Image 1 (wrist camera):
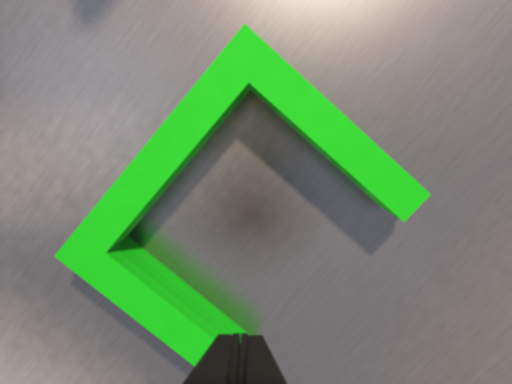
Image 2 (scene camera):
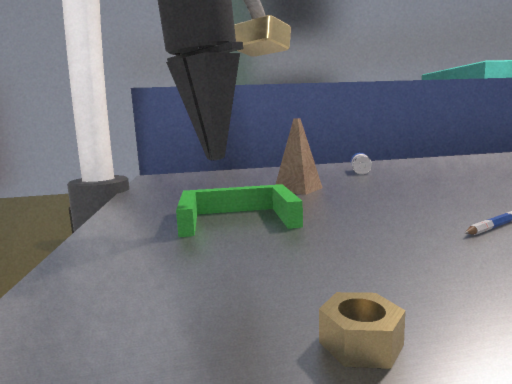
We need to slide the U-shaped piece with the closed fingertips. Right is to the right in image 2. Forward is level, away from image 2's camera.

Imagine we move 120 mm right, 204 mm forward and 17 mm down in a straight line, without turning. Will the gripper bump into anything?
Yes.
